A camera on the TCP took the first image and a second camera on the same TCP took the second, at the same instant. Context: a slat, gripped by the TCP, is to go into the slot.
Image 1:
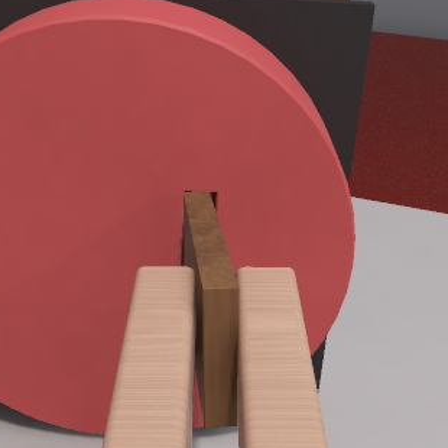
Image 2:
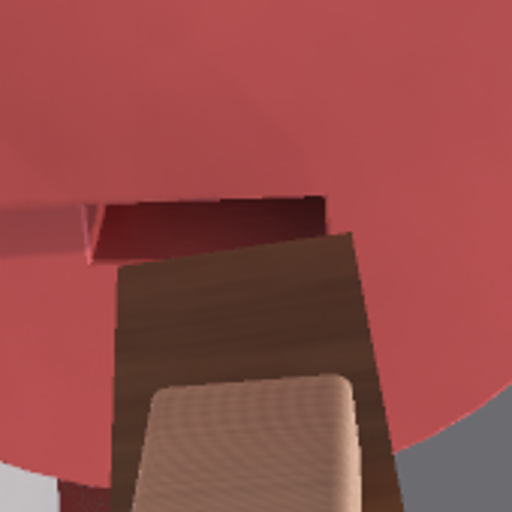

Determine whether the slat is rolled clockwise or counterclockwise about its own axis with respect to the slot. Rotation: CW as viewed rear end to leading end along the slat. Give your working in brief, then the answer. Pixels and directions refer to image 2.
Across its leading end, its midline runs from [121, 286] to [354, 251]
Matched to the slot, that would run from [120, 280] to [354, 257]
So it's rolled about 3° counterclockwise
Answer: Counterclockwise

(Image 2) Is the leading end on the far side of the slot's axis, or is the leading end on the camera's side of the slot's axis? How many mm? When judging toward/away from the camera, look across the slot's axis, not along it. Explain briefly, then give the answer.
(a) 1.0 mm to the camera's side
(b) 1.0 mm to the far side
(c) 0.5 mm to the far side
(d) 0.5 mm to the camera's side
Image 2: leading end at [237, 269], slot at [206, 230]
Image 1: leading end at [196, 245], slot at [197, 245]
Let g be the gap along the axis, d the offset away from image 2's camera, and s the offset to the right in image 2
s ≈ 4.6 mm
In image 2 it looks 4.0 mm out along the axis: 0.53 g + 0.85 d - 0.02 s = 4.0
In image 1 it looks -0.1 mm across the axis (right is positive): 0.98 d + 0.2 s = -0.1
Solving: g = 9.4 mm, d = -1.0 mm
Answer: a

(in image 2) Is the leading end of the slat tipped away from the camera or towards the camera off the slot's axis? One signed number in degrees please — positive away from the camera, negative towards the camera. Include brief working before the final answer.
Leading end at [237, 269]
10 mm back along its center line: [242, 322]
If it were straight, that would be at [232, 316]
The difference has a component of 5.4 px away from the camera
At about 7.17 px/mm, that's 5.4 / 7.17 = 0.8 mm
Its rear end leans asin(0.8 / 10) = 5° that way, so its leading end points towards the camera
Answer: -5

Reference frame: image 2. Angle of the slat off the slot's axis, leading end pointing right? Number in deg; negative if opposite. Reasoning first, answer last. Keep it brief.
Leading end at [237, 269]
10 mm back along its center line: [242, 322]
If it were straight, that would be at [232, 316]
The difference has a component of 10.5 px right
At about 8.45 px/mm, that's 10.5 / 8.45 = 1.2 mm
Its rear end leans asin(1.2 / 10) = 7° that way, so its leading end points left
Answer: -7
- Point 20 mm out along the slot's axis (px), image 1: [195, 283]
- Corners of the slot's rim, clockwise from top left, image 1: [183, 191], [216, 193], [209, 295], [178, 294]
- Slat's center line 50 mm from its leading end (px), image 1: [217, 343]
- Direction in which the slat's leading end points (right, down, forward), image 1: [-0.10, -0.31, 0.95]
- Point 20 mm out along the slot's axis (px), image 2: [192, 322]
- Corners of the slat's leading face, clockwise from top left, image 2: [117, 265], [351, 230], [356, 272], [125, 306]
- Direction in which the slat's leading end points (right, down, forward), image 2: [-0.08, -0.42, 0.90]
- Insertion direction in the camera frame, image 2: [0.03, -0.34, 0.94]
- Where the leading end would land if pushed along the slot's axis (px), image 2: [242, 228]
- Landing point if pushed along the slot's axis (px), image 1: [197, 229]
